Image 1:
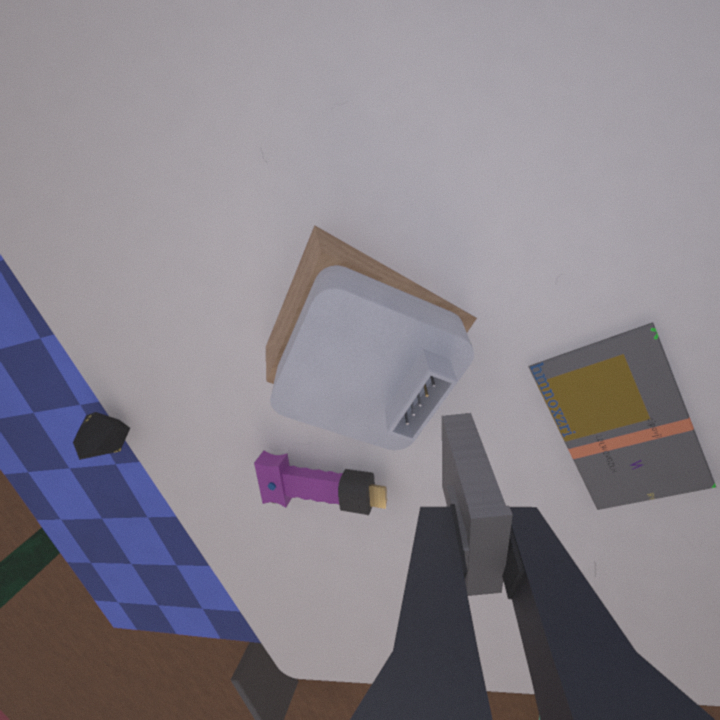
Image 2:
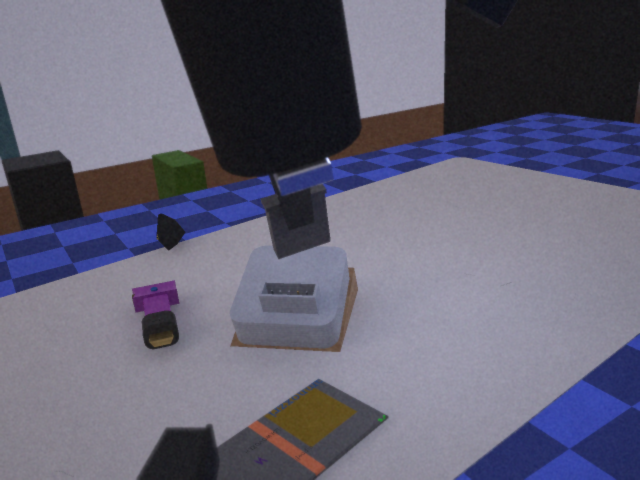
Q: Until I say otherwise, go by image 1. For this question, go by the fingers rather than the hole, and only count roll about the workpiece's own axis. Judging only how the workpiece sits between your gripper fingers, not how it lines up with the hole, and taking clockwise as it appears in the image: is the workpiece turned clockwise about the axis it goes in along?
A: No
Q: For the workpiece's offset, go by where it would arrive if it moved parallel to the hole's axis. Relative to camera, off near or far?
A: Near
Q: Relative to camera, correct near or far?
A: Far
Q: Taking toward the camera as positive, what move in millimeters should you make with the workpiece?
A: -8 mm
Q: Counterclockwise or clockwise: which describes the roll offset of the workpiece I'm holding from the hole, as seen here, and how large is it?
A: Counterclockwise, 31°.
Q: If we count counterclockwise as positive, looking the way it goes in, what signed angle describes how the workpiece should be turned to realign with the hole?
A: -31°
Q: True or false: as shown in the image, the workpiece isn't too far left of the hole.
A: True
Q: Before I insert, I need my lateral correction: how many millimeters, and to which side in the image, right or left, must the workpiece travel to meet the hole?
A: 6 mm, left
